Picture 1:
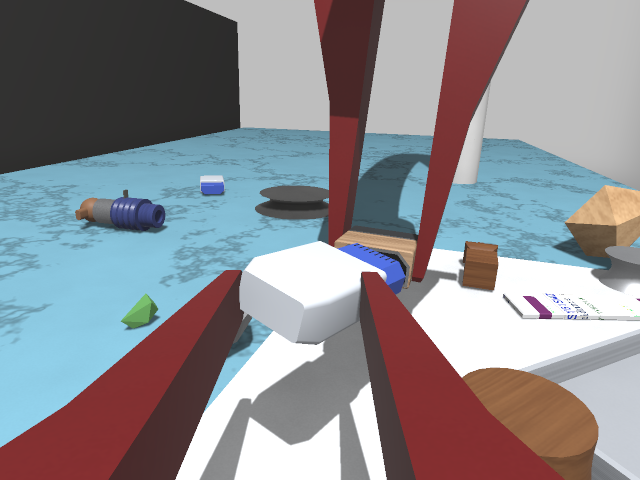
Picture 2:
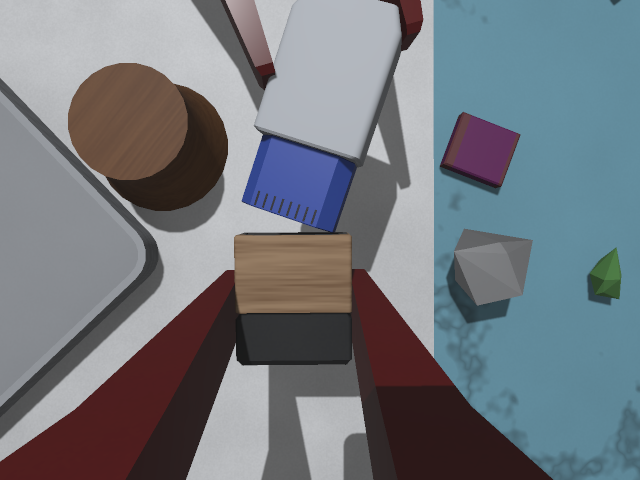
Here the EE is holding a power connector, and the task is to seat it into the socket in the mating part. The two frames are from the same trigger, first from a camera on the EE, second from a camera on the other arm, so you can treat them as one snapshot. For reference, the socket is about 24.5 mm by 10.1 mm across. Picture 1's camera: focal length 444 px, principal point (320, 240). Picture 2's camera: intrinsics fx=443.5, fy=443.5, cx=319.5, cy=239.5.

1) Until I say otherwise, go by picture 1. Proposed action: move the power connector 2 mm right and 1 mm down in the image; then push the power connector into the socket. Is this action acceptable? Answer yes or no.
No. That move goes the wrong way. Swing the power connector's back end 19° right, pivoting on its leading end. Roll it 10° counterclockwise, as seen from its back end. Move the power connector 2 mm left and 1 mm down in the image. Then slide it straight in.
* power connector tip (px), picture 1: (374, 264)
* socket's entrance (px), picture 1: (371, 264)
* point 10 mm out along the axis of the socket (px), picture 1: (365, 272)
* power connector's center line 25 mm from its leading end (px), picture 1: (332, 280)
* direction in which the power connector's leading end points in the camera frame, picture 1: [0.59, -0.15, 0.80]
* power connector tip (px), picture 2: (286, 217)
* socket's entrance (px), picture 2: (294, 233)
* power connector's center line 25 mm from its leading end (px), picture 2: (319, 118)
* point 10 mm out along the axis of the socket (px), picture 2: (293, 193)
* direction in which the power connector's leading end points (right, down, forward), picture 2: [-0.32, 0.95, 0.07]
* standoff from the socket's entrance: 4 mm
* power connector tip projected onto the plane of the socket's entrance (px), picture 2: (286, 234)
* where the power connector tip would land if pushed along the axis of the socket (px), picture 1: (376, 261)
